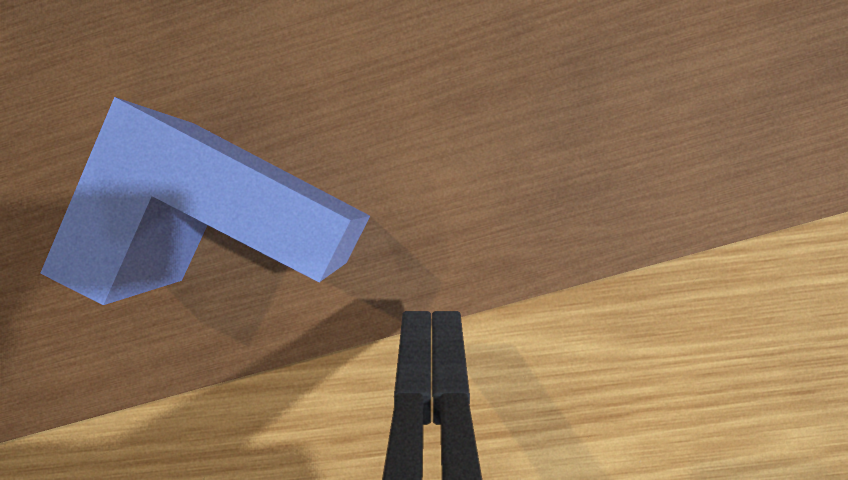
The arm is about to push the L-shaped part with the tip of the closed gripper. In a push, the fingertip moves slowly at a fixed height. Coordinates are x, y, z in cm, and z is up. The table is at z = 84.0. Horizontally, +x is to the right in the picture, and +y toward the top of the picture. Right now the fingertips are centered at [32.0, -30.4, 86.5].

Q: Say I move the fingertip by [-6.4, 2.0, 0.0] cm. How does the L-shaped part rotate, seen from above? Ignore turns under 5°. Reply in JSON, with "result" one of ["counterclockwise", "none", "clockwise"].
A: {"result": "none"}

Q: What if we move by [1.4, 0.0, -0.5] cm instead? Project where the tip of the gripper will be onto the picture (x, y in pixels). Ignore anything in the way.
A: [473, 319]

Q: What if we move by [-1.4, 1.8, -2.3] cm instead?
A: [392, 254]

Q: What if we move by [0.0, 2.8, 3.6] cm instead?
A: [432, 249]

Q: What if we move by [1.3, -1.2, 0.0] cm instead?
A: [473, 361]

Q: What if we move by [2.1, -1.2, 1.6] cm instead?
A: [509, 388]

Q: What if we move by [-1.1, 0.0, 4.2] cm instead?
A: [376, 392]
